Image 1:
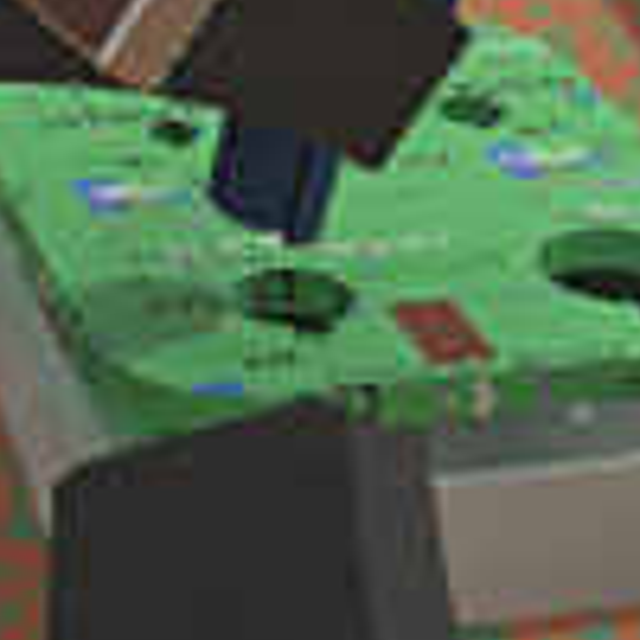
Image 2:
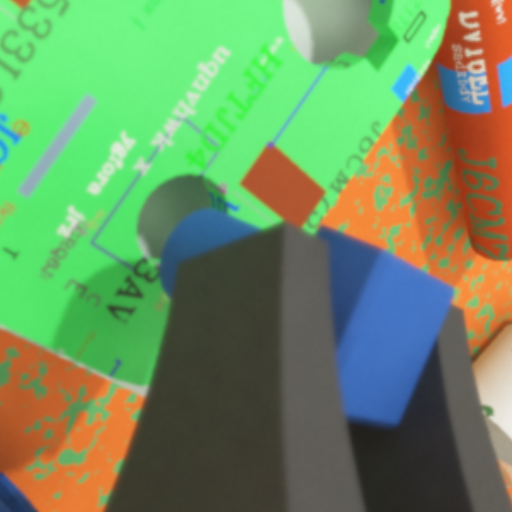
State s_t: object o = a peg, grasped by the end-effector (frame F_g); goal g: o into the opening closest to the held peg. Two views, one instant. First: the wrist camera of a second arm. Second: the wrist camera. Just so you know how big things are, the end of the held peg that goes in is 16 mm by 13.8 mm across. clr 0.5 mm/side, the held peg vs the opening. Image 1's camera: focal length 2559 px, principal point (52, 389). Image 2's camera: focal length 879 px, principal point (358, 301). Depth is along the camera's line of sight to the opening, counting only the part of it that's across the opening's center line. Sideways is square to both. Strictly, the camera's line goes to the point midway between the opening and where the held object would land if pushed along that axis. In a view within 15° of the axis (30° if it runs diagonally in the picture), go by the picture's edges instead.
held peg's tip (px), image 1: (266, 199)
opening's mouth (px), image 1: (290, 296)
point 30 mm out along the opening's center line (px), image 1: (308, 46)
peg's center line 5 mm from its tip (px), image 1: (276, 162)
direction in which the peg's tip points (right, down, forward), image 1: [-0.18, 0.78, 0.60]
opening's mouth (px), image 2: (184, 224)
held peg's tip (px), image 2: (199, 257)
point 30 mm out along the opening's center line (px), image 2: (302, 300)
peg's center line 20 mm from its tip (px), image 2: (310, 309)
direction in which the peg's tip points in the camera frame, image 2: [-0.78, -0.35, 0.53]
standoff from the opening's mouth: 11 mm
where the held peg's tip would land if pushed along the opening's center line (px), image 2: (161, 231)
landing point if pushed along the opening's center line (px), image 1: (260, 289)

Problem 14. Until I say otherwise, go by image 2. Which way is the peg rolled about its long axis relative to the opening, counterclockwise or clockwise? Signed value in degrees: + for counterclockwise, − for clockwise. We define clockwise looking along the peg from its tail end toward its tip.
9.7

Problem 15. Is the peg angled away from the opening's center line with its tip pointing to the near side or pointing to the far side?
near side

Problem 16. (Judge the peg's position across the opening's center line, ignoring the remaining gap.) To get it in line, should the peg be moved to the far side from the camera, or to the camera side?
To the far side from the camera, 3 mm.

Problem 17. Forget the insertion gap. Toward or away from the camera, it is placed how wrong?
Too much toward the camera

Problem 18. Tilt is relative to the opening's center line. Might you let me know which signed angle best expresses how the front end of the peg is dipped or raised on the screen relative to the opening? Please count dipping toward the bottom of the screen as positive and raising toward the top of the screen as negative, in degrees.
+6.7°

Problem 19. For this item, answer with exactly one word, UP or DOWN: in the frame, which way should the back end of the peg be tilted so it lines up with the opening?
DOWN

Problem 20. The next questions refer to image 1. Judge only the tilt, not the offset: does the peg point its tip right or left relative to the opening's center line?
left

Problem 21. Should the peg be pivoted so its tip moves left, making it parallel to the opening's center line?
no
